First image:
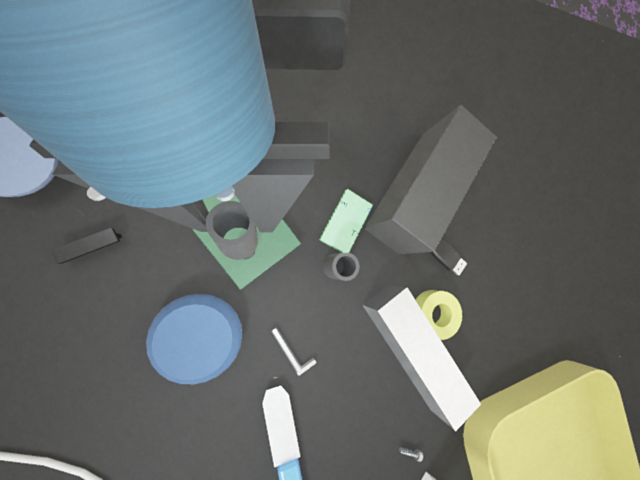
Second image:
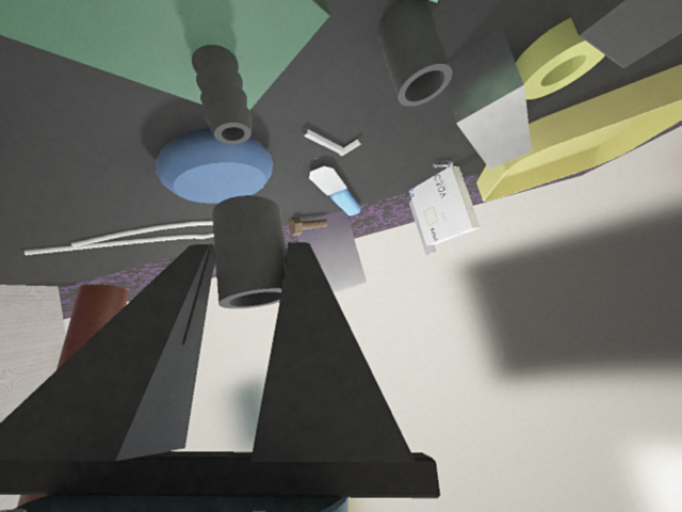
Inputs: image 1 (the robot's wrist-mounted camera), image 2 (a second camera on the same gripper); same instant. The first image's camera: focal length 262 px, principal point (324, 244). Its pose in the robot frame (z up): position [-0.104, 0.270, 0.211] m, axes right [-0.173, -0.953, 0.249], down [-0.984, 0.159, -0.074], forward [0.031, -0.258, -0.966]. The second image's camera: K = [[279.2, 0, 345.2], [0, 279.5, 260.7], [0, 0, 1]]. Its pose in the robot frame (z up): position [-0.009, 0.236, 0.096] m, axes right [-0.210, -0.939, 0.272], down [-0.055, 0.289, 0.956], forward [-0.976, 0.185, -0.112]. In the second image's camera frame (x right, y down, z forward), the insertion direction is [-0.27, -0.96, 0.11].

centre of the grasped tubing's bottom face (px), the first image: (238, 241)
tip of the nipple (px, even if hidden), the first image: (243, 246)
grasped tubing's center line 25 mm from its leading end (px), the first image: (232, 225)
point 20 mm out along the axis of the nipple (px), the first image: (241, 244)
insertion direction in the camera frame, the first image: [-0.25, 0.07, 0.97]
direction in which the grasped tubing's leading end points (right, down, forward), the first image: [-0.20, 0.27, 0.94]
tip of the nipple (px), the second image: (233, 134)
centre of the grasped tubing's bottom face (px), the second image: (247, 213)
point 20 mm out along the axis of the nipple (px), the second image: (246, 189)
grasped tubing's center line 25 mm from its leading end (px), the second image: (256, 287)
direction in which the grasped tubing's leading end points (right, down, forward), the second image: [-0.21, -0.93, 0.31]
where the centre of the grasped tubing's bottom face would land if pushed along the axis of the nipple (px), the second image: (227, 133)
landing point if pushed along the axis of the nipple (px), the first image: (241, 245)
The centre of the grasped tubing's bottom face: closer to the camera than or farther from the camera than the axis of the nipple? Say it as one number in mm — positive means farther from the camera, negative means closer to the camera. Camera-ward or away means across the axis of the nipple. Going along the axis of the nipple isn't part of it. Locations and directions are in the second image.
-1
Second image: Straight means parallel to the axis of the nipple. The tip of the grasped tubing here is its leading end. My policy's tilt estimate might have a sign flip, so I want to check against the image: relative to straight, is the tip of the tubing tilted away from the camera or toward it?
The tip is tilted away from the camera.
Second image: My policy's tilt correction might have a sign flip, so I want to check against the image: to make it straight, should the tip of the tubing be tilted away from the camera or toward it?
The tip should be tilted toward the camera.
